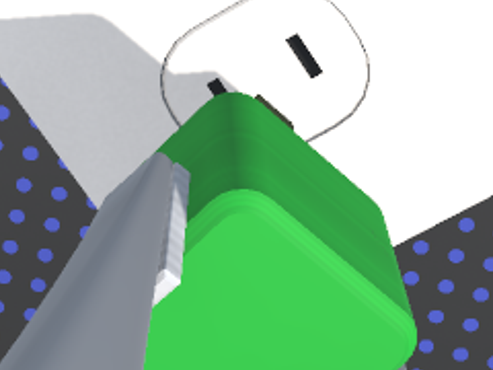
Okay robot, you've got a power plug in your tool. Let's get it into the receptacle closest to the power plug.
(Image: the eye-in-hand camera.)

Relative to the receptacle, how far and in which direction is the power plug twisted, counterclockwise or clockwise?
It's twisted 13° counterclockwise.
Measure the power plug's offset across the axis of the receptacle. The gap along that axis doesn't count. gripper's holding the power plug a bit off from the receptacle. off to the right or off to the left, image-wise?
to the left
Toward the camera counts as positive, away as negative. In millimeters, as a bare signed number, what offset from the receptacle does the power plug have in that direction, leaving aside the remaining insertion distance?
-6
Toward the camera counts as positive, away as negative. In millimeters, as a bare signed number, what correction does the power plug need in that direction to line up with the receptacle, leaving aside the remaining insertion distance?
6
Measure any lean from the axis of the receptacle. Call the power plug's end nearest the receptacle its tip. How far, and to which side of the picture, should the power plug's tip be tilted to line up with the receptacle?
6° to the right
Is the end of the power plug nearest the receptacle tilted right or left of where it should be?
left
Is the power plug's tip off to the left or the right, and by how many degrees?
The left, 6°
